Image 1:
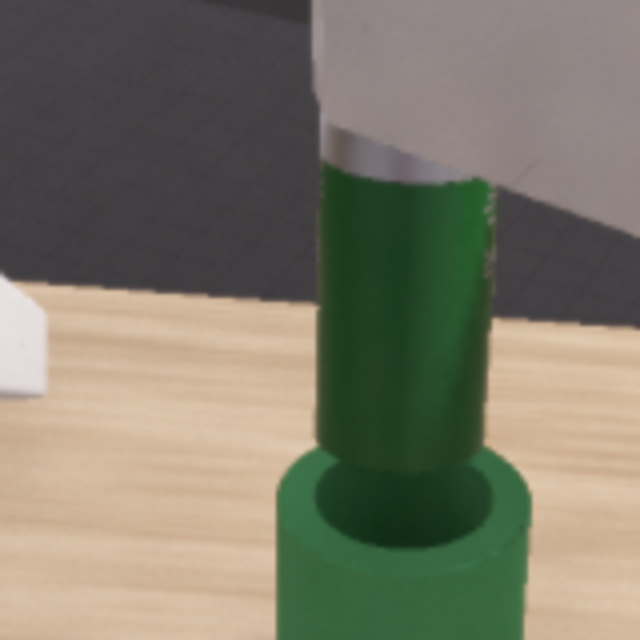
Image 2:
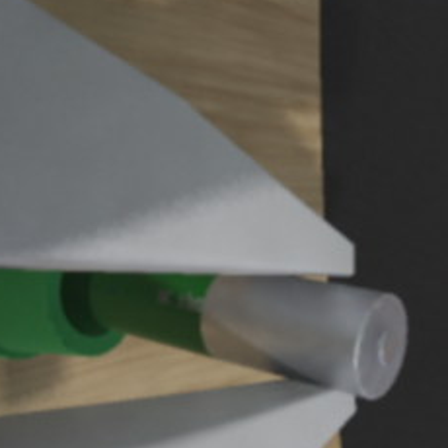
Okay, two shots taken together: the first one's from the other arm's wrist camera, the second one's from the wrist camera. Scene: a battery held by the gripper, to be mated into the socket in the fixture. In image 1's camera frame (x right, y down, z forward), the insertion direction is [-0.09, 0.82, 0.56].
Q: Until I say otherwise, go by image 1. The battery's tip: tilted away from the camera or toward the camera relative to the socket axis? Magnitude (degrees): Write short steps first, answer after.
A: Tip at (399, 439)
30 mm back along its center line: (410, 170)
If it were straight, that would be at (406, 189)
The difference has a component of 22.3 px away from the camera
At about 4.59 px/mm, that's 22.3 / 4.59 = 4.9 mm
Its back end leans asin(4.9 / 30) = 9° that way, so its tip points toward the camera
So: Toward, 9 deg
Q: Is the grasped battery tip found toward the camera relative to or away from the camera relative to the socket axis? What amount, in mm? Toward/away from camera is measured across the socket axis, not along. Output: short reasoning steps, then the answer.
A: Image 1: tip at (399, 439), socket at (404, 495)
Image 2: tip at (119, 286), socket at (93, 291)
Let g be the gap along the axis, d the offset away from image 1's camera, and s the offset to the right in image 1
s ≈ -0.7 mm
In image 1 it looks 6.1 mm out along the axis: 0.82 g + 0.58 d = 6.1
In image 2 it looks -0.9 mm across the axis (down is positive): 0.98 d + 0.19 s = -0.9
Solving: g = 8.0 mm, d = -0.8 mm
So: Toward, 0.8 mm
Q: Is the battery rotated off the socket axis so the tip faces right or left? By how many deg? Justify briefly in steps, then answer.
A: Tip at (399, 439)
30 mm back along its center line: (410, 170)
If it were straight, that would be at (406, 189)
The difference has a component of 2.6 px right
At about 9.94 px/mm, that's 2.6 / 9.94 = 0.3 mm
Its back end leans asin(0.3 / 30) = 1° that way, so its tip points left
So: Left, 1 deg
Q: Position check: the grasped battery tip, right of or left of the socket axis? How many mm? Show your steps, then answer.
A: Tip at (399, 439), socket at (404, 495)
Gap along the axis ≈ 8.0 mm
Pushed straight in, it lands at (398, 500)
Its miss has a component of 6.5 px left
Scale that way ≈ 9.14 px/mm
Offset = 6.5 / 9.14 = 0.7 mm
So: Left, 0.7 mm
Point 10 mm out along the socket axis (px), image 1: (407, 419)
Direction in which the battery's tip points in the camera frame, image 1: [-0.08, 0.90, 0.42]
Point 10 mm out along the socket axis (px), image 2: (123, 291)
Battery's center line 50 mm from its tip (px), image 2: (310, 331)
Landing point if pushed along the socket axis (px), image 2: (95, 287)
